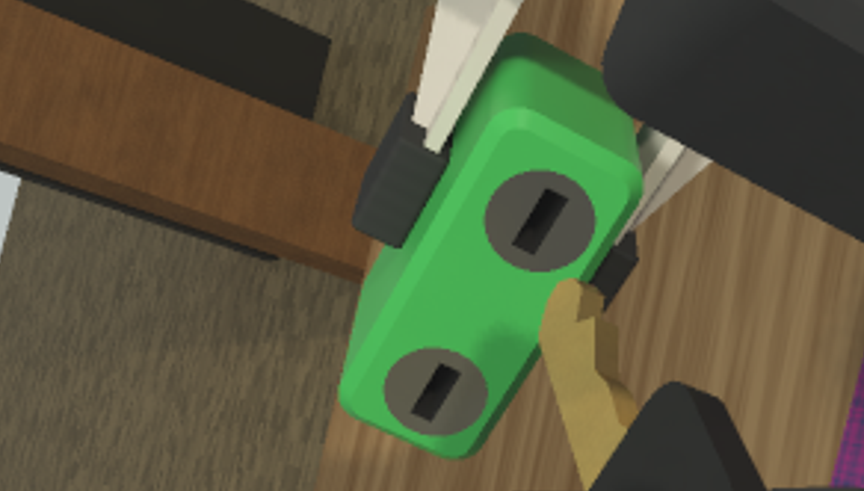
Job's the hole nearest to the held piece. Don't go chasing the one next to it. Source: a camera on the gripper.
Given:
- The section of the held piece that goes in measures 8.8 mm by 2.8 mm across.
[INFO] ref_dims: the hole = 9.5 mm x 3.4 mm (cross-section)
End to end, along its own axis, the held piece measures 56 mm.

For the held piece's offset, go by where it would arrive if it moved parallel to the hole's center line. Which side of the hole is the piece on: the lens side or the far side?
the lens side
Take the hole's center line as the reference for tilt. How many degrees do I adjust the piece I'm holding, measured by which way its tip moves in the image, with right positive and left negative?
9°
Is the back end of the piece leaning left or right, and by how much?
Right, 9°
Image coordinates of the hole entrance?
(539, 221)
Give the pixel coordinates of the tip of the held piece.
(563, 295)
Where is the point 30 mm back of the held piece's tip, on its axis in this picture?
(618, 450)
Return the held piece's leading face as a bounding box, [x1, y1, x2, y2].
[547, 281, 580, 310]
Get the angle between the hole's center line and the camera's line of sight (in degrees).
25°
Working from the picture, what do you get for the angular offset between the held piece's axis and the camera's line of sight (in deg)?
30°
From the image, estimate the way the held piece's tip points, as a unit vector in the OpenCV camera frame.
[-0.15, -0.52, 0.84]
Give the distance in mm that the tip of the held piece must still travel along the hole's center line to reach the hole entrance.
34 mm
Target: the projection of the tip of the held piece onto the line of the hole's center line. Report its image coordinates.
(540, 351)
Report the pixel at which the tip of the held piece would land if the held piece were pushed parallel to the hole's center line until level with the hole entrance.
(559, 173)
